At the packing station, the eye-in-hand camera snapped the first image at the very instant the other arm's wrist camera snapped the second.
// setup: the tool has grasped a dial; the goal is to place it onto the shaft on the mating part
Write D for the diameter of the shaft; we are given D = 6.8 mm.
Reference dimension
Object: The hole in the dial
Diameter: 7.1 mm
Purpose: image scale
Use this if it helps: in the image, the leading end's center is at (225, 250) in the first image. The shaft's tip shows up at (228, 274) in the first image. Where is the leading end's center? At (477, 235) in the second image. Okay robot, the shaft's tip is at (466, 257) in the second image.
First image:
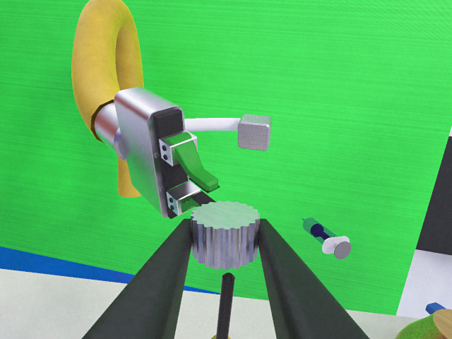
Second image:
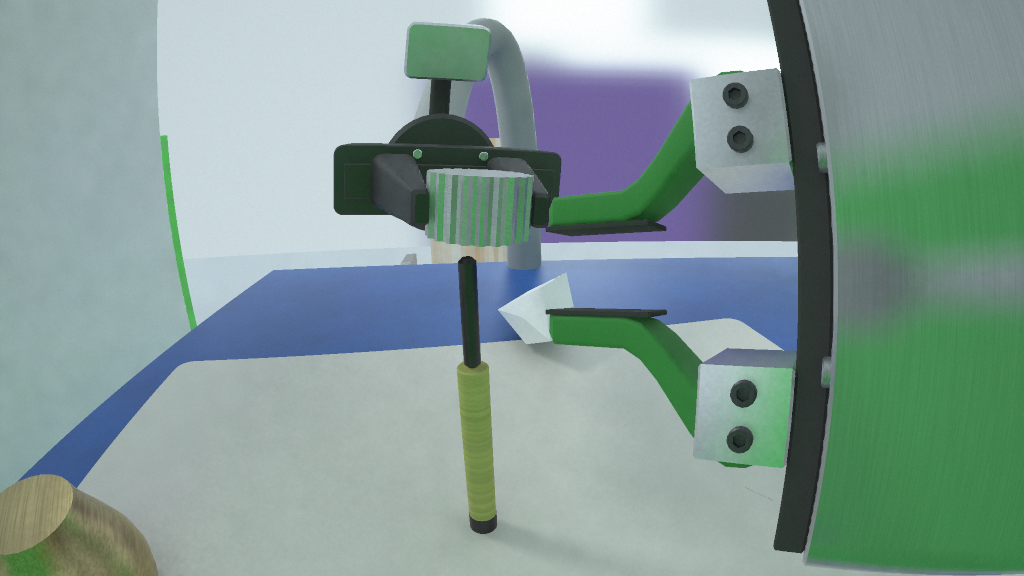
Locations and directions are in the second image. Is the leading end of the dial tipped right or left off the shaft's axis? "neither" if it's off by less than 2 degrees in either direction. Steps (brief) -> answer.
Leading end at (477, 235)
20 mm back along its center line: (480, 177)
If it were straight, that would be at (475, 177)
The difference has a component of 5.2 px right
At about 3.01 px/mm, that's 5.2 / 3.01 = 1.7 mm
Its rear end leans asin(1.7 / 20) = 5° that way, so its leading end points left
So: left

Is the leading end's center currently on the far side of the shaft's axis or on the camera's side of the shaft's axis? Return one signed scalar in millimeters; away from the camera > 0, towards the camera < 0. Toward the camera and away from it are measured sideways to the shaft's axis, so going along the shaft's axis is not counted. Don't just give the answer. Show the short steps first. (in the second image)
The second image: leading end at (477, 235), shaft at (466, 257)
The first image: leading end at (225, 250), shaft at (228, 274)
Let g be the gap along the axis, d the offset away from the second image's camera, and s the offset to the right in the second image
s ≈ 3.9 mm
In the second image it looks 7.3 mm out along the axis: 0.97 g + 0.25 d = 7.3
In the first image it looks 12.0 mm out along the axis: 0.82 g - 0.57 d + 0.04 s = 12.0
Solving: g = 9.4 mm, d = -7.3 mm
So: -7.3

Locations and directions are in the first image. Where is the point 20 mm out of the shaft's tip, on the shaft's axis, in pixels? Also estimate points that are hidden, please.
(232, 240)

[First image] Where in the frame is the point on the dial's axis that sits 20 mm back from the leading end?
(225, 216)

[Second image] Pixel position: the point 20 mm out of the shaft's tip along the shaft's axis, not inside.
(464, 202)

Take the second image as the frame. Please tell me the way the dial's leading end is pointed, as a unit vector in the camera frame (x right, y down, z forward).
[-0.06, 0.95, 0.30]

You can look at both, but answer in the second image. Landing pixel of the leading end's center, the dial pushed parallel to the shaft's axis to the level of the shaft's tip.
(478, 262)

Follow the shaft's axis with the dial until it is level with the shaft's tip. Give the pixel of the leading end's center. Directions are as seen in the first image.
(223, 265)

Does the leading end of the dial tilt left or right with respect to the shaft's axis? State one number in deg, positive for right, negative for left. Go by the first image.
5

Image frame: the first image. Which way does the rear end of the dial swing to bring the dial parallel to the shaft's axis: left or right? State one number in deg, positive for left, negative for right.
-5

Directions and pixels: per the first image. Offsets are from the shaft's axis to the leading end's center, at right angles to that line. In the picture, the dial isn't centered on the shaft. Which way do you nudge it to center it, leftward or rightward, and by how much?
Rightward, 3.4 mm

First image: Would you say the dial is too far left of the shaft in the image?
Yes
